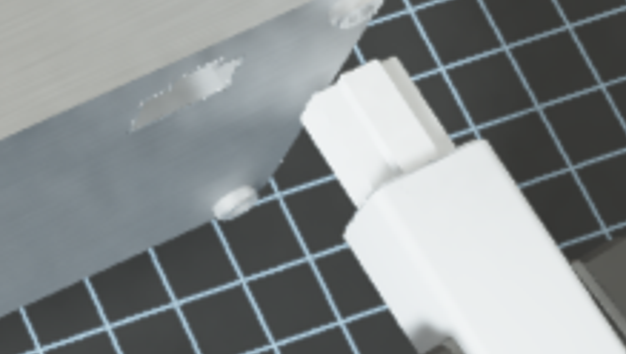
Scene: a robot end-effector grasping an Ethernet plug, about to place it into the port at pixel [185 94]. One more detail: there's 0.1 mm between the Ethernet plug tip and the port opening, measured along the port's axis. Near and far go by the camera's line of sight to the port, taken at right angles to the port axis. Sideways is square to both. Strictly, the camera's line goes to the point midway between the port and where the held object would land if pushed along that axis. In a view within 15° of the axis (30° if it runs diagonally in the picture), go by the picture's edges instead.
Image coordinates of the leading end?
[346, 86]
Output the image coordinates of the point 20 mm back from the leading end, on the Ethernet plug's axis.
[432, 218]
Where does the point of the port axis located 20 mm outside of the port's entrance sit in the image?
[277, 241]
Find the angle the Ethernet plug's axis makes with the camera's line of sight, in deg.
75
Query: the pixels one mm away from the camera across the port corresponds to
2.7
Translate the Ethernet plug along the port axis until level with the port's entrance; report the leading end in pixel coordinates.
[345, 85]
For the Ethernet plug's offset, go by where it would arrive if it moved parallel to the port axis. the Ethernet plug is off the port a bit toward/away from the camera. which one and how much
away, 32.5 mm
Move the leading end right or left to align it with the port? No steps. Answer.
left
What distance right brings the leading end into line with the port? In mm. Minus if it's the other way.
-15.8
